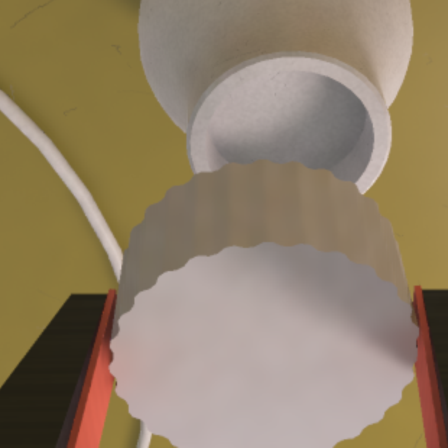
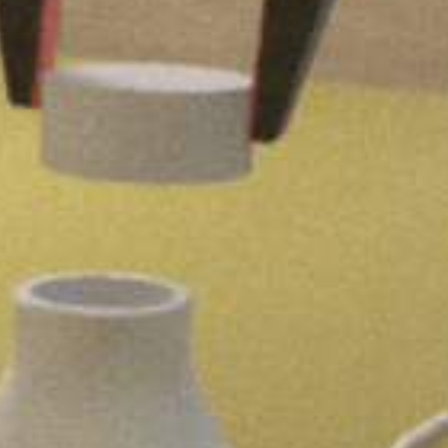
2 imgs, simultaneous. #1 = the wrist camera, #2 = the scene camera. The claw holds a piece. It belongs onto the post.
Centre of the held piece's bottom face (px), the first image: (262, 272)
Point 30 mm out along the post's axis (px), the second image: (107, 149)
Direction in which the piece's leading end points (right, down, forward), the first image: [-0.09, -0.52, 0.85]
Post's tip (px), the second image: (103, 292)
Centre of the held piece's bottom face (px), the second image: (145, 166)
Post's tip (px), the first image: (290, 144)
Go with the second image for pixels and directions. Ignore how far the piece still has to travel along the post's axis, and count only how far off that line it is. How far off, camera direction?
5.2 mm too far from the camera.
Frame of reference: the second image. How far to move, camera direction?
5.2 mm toward the camera.
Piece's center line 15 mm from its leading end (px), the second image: (148, 94)
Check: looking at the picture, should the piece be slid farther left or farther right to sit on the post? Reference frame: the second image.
Farther left
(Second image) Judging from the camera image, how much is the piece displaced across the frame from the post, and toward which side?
7.8 mm toward the right
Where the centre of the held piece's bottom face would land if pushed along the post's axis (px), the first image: (256, 177)
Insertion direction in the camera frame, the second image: [-0.02, 0.96, 0.28]
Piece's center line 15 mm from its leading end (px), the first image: (266, 343)
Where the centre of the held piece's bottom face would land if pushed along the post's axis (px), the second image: (140, 287)
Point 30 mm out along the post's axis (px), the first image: (303, 253)
